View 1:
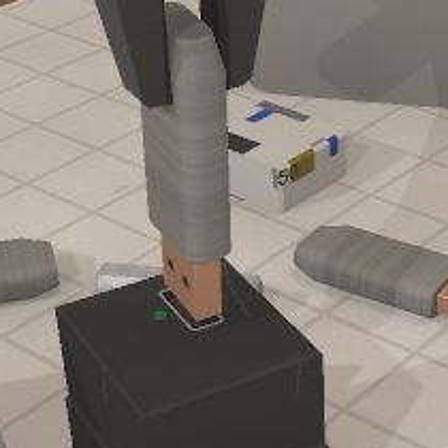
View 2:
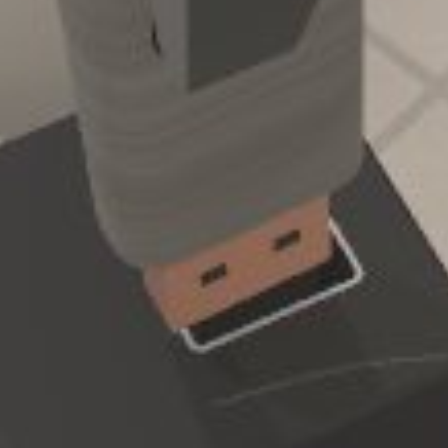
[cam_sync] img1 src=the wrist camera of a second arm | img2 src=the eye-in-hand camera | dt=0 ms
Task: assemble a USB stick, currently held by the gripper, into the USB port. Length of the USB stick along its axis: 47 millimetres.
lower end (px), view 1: (192, 297)
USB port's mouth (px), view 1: (190, 306)
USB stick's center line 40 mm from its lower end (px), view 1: (181, 69)
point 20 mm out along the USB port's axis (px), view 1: (180, 197)
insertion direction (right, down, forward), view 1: [-0.01, 0.83, 0.56]
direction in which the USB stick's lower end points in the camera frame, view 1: [-0.05, 0.79, 0.61]
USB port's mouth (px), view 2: (262, 283)
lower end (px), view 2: (237, 270)
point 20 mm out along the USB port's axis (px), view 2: (271, 125)
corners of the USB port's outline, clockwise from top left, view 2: (164, 290), (325, 220), (359, 276), (197, 348)
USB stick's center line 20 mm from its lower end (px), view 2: (224, 118)
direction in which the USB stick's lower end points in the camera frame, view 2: [0.06, 0.38, 0.92]
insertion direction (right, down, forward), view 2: [0.00, 0.41, 0.91]
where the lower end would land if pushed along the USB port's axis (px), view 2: (236, 290)
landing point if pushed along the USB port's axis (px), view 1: (193, 312)
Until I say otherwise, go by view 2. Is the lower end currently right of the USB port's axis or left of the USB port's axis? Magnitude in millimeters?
left, 1.7 mm
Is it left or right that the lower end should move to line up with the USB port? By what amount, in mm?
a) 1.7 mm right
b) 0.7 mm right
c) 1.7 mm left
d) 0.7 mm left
a
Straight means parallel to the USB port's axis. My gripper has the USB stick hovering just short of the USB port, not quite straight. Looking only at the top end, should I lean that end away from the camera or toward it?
Away from the camera.
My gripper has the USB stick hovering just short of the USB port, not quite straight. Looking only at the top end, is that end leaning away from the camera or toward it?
Toward the camera.
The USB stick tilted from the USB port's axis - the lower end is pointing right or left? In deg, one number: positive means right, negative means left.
+3.4
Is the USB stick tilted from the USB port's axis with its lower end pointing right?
yes
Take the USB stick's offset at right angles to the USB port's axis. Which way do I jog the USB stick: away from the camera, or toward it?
away
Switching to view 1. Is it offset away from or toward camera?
Toward
